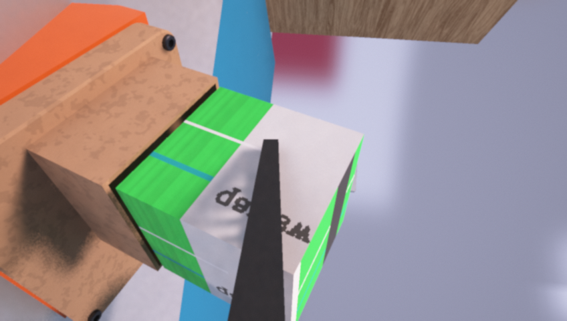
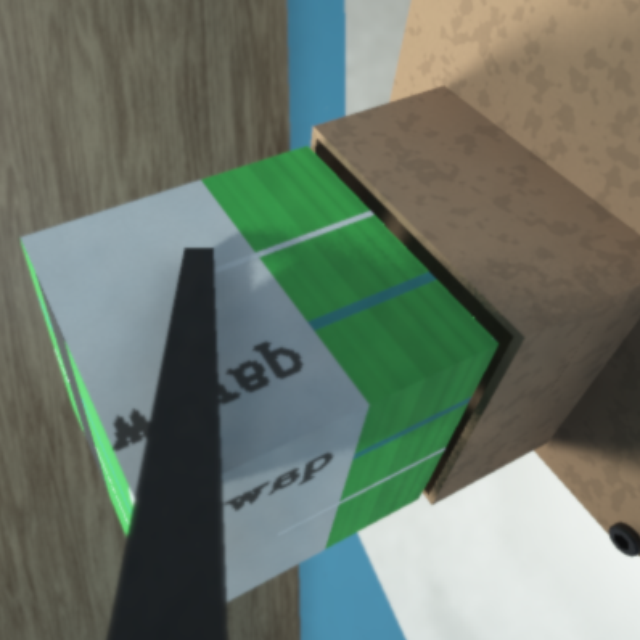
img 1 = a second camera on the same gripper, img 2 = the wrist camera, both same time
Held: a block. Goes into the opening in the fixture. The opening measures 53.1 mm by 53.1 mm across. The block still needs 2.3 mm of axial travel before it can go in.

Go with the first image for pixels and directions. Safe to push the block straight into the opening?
Yes. It's lined up and straight, so push it straight in.
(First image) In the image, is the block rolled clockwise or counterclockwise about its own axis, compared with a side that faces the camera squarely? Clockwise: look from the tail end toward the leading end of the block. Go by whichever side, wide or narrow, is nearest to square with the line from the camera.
Clockwise
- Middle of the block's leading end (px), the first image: (191, 180)
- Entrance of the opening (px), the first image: (186, 177)
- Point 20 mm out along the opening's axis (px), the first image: (230, 197)
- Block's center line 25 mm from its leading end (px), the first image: (247, 204)
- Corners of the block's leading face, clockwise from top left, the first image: (115, 188), (219, 86), (234, 175), (163, 267)
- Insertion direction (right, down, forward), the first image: [-0.89, -0.34, 0.30]
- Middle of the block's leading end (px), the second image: (365, 327)
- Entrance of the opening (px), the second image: (374, 322)
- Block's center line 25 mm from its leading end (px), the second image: (252, 376)
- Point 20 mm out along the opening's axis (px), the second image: (286, 360)
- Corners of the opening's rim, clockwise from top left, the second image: (316, 137), (513, 336), (428, 495), (294, 314)
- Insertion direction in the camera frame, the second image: [0.89, -0.34, 0.30]
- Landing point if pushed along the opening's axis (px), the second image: (375, 323)
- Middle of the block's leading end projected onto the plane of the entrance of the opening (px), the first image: (186, 177)
